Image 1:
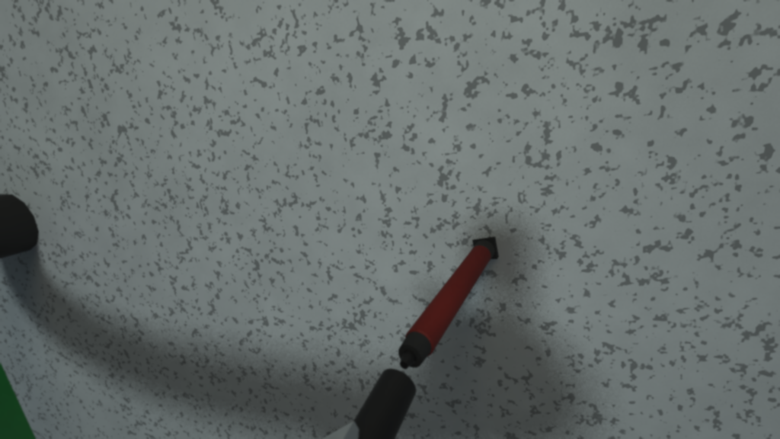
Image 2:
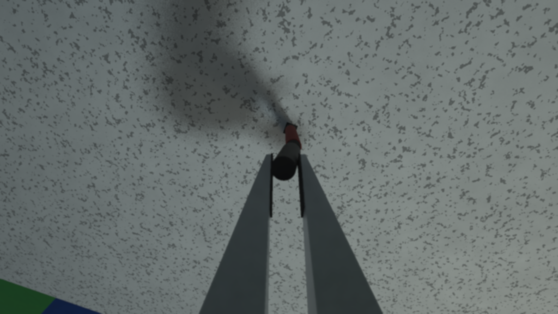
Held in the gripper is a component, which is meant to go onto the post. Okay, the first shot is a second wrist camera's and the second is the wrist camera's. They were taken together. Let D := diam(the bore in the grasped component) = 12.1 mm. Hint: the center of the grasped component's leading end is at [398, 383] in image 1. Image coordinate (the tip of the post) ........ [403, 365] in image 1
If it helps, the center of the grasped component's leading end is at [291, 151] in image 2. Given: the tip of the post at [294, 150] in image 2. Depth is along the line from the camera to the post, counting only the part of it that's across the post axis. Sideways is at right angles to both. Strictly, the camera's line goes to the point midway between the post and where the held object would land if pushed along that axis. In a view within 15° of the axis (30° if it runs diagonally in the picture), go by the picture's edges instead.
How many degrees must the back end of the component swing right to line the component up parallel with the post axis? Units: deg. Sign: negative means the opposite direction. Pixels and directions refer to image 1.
-5

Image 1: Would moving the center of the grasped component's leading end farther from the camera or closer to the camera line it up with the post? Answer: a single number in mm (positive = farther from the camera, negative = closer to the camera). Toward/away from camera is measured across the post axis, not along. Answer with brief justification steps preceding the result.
Image 1: leading end at [398, 383], post at [403, 365]
Image 2: leading end at [291, 151], post at [294, 150]
Let g be the gap along the axis, d the offset away from image 1's camera, and s the offset to the right in image 1
s ≈ 2.2 mm
In image 1 it looks 6.0 mm out along the axis: 0.75 g + 0.66 d - 0.01 s = 6.0
In image 2 it looks 0.7 mm out along the axis: 0.22 g - 0.92 d + 0.32 s = 0.7
Solving: g = 6.6 mm, d = 1.6 mm
Answer: -1.6

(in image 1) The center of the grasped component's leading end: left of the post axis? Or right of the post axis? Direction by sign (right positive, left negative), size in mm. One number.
2.2
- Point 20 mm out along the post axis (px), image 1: [376, 403]
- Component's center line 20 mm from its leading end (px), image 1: [372, 432]
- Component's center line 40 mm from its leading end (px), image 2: [284, 165]
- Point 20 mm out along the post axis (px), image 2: [295, 156]
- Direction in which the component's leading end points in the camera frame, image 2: [0.14, -0.22, 0.97]
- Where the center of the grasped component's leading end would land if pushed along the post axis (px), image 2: [290, 150]
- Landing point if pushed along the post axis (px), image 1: [406, 371]

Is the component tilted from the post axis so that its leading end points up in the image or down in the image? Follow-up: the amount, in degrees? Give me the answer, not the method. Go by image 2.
Down, 1°
